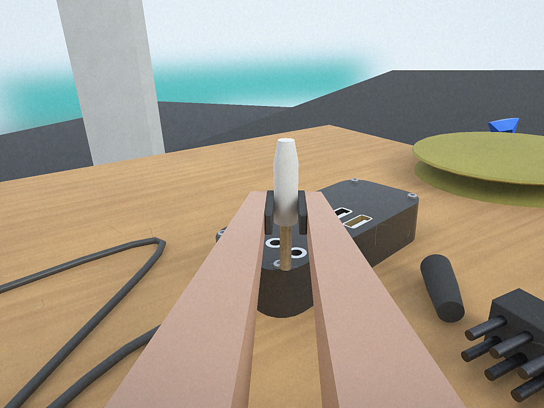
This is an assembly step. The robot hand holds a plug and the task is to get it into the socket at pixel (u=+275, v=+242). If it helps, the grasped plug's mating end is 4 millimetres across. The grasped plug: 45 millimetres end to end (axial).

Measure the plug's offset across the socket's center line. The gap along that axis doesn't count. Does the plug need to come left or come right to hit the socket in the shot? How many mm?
Left, 3.2 mm
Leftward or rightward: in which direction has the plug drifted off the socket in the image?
Rightward
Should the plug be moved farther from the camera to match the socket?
Yes
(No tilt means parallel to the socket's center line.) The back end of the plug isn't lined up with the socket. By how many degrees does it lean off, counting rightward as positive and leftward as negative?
+2°
